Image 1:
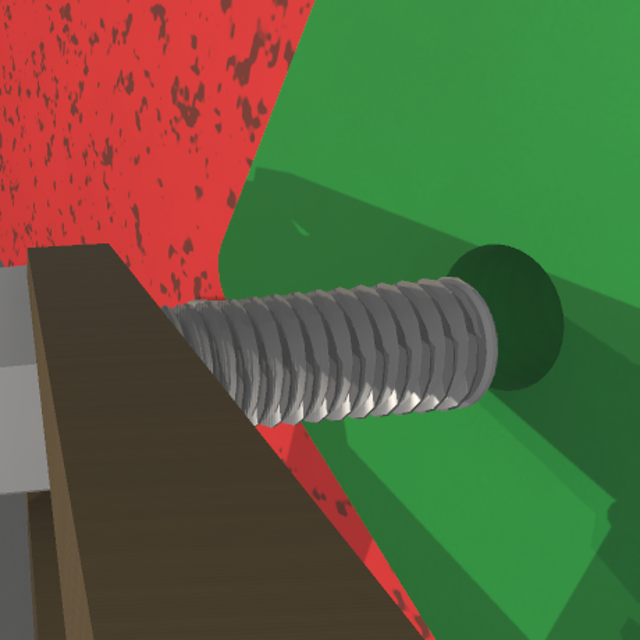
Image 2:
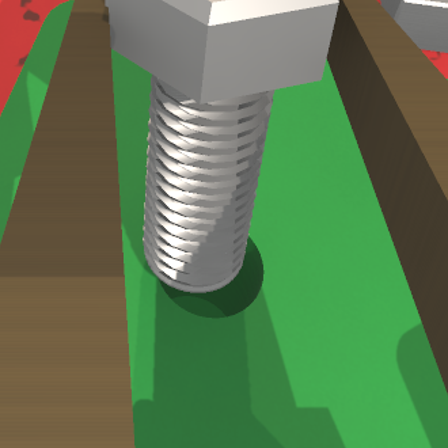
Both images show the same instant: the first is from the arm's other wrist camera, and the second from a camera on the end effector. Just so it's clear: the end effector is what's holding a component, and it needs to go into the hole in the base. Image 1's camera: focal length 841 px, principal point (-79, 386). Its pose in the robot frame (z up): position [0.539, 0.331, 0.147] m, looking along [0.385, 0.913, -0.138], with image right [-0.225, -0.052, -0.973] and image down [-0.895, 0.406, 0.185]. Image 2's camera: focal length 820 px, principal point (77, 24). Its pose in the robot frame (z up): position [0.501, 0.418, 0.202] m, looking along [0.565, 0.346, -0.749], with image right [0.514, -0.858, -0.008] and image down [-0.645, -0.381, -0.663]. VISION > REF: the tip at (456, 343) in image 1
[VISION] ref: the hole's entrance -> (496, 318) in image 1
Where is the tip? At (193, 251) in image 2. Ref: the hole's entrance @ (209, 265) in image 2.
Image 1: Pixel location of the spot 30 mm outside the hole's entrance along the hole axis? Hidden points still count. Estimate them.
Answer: (308, 355)

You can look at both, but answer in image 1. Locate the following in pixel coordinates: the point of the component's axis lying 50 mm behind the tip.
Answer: (117, 376)

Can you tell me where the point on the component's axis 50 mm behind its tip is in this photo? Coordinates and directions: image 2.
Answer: (214, 58)

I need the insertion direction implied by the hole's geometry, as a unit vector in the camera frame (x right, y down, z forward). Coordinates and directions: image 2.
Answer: [0.01, 0.66, 0.75]

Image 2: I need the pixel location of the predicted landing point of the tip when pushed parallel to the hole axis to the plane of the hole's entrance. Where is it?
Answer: (190, 262)

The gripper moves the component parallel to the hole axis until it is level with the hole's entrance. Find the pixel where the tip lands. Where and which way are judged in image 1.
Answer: (485, 337)

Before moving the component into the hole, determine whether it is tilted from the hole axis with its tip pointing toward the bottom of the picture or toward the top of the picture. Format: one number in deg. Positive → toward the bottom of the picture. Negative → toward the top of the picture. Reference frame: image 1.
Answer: 6

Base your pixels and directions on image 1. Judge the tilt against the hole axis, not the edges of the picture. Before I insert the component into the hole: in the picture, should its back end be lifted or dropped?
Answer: Dropped

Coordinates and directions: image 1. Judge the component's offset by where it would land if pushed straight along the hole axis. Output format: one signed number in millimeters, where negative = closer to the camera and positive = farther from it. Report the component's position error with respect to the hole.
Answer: 2.8

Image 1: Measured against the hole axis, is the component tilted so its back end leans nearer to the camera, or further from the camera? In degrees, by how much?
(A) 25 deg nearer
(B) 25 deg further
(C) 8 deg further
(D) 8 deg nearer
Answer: C

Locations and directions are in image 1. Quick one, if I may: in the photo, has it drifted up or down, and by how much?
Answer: Down, 2.4 mm

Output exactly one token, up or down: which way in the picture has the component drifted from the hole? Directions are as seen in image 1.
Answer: down
